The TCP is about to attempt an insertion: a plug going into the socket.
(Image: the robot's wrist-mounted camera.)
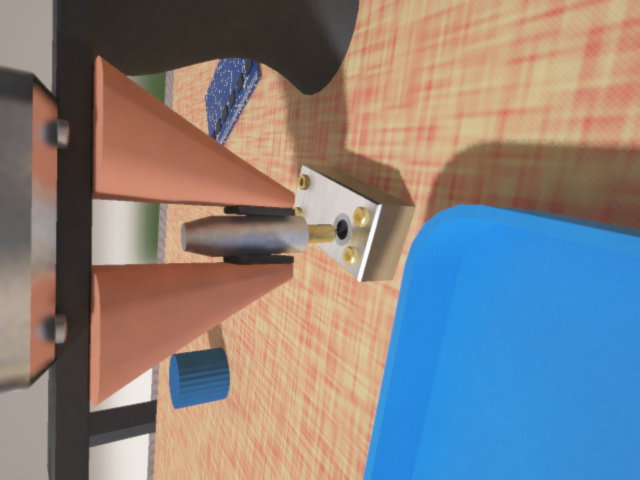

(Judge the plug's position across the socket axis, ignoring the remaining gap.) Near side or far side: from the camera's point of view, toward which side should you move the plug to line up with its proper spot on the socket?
Near side

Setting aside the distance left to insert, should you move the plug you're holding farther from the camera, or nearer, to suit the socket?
Nearer

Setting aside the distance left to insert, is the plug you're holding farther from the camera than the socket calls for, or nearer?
Farther

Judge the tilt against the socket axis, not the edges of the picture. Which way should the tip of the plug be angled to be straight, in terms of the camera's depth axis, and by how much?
Away from the camera, 1.8°

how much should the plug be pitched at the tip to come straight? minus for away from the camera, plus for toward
-1.8°

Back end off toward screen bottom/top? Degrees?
Toward screen bottom, 2.5°

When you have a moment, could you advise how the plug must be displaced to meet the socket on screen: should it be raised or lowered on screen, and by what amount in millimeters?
Raised, 1 mm

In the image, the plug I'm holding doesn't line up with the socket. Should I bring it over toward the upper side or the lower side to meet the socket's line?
upper

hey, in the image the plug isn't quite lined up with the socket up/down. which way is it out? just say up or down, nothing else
down
